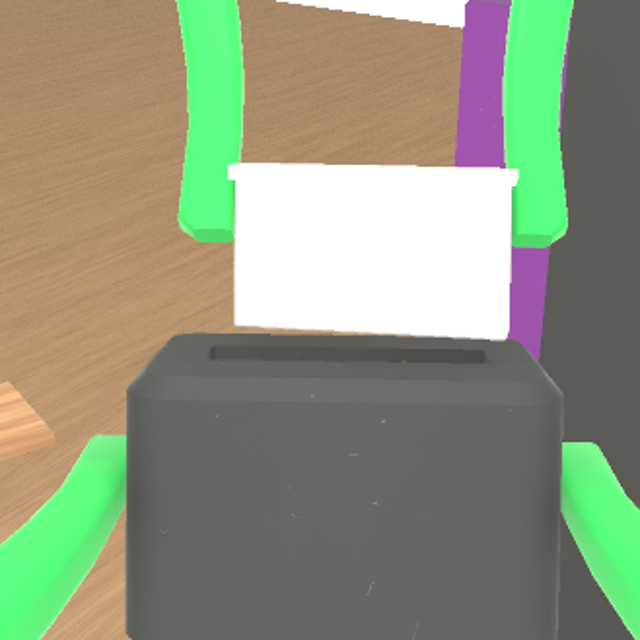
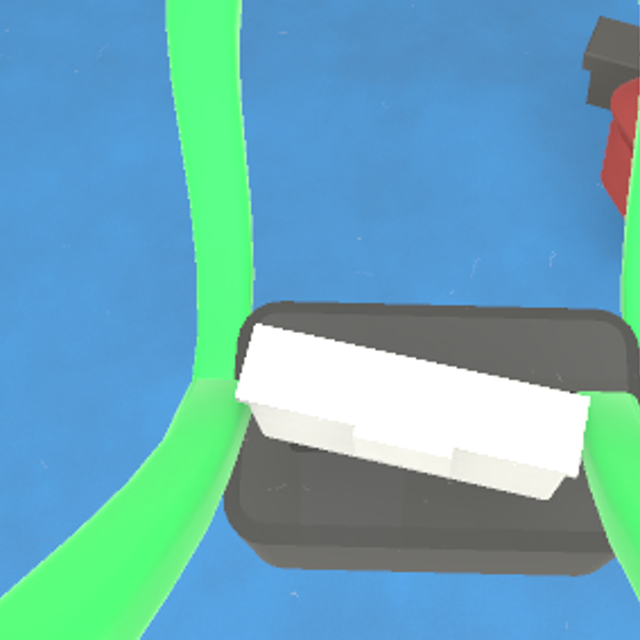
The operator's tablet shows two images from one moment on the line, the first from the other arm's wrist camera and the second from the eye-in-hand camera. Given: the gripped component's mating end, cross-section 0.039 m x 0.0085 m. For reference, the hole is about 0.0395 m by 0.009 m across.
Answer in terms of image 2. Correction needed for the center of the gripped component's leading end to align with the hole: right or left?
Right
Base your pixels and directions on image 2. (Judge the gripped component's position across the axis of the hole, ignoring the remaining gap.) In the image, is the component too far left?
Yes
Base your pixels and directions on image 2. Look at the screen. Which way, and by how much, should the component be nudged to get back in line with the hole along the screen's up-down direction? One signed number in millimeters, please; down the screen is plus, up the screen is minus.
-2.6 mm
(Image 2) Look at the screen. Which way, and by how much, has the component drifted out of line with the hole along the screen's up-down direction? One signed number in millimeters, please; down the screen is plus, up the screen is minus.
+2.6 mm
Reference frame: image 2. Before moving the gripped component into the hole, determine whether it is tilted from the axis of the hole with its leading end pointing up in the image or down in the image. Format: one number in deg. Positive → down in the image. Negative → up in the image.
0.0
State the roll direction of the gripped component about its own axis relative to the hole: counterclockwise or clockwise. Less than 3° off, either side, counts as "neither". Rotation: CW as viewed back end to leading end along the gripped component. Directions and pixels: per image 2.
Clockwise
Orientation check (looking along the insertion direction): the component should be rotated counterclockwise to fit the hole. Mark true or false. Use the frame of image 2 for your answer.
True
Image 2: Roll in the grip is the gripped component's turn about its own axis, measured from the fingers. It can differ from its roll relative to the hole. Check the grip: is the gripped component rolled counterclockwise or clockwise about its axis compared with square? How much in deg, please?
Clockwise, 10.6°
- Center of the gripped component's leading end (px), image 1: [371, 328]
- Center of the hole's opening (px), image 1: [347, 354]
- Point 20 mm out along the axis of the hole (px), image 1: [350, 214]
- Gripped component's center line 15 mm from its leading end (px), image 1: [372, 224]
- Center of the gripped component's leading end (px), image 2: [411, 436]
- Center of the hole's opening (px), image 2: [435, 421]
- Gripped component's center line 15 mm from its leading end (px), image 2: [412, 412]
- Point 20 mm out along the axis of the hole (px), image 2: [439, 388]
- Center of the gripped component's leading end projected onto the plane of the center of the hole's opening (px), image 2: [411, 440]
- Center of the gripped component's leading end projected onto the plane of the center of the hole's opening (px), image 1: [370, 350]
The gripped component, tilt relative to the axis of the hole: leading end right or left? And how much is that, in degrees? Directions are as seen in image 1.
Right, 0.1°
